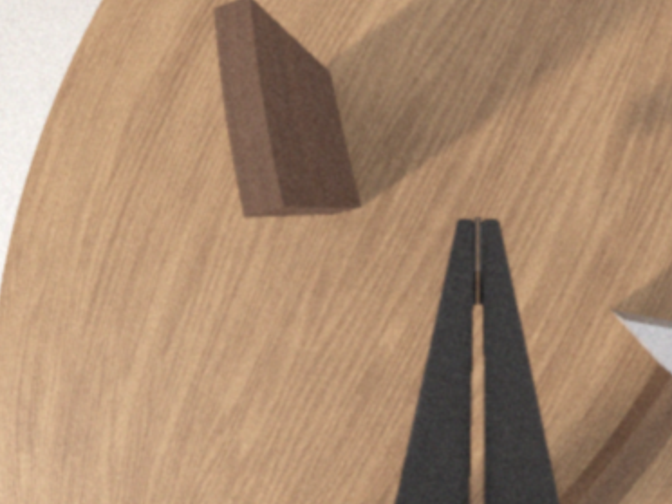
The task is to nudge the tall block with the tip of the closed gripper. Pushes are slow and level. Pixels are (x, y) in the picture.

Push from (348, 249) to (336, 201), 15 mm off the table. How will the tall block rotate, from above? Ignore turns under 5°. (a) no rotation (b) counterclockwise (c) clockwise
a
